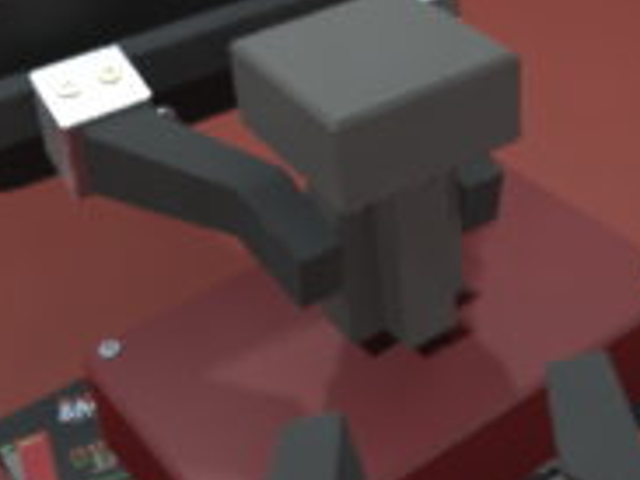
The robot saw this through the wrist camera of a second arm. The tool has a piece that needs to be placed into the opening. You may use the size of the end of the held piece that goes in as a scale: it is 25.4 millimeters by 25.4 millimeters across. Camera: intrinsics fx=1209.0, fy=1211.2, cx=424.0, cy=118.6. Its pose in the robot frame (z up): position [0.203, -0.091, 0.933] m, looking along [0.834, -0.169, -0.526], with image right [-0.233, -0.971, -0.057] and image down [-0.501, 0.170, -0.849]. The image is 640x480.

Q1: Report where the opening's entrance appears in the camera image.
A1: (408, 309)
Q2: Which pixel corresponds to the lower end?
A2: (394, 306)
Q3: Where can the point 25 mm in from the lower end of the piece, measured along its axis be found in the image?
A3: (385, 200)
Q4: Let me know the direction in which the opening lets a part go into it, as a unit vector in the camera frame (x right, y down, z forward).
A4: [0.06, 0.85, 0.53]
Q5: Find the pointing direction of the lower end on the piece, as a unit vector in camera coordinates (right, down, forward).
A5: [0.06, 0.85, 0.53]
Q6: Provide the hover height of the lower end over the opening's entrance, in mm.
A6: 8.7
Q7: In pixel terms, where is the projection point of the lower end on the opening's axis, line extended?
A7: (406, 275)
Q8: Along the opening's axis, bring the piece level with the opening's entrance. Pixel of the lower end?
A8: (397, 340)
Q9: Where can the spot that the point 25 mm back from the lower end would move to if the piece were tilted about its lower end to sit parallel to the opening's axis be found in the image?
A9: (385, 200)
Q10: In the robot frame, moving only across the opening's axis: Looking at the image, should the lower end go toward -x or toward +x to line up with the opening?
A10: +x
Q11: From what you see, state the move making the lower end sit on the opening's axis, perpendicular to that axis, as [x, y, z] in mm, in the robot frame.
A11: [8.4, -4.2, 0.0]
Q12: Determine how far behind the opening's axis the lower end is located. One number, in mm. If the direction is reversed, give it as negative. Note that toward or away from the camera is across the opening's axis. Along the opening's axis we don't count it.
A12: -9.0
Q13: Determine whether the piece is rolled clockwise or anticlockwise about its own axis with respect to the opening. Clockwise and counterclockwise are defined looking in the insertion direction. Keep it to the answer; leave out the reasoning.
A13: Clockwise
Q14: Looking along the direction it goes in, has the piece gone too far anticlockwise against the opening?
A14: No
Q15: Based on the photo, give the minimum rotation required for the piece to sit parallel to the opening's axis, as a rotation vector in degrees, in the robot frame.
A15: [0, 0, 0]
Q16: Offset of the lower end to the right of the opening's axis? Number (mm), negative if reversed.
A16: -2.7
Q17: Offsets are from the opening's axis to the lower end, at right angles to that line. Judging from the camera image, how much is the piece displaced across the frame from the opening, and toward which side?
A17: 2.7 mm toward the left
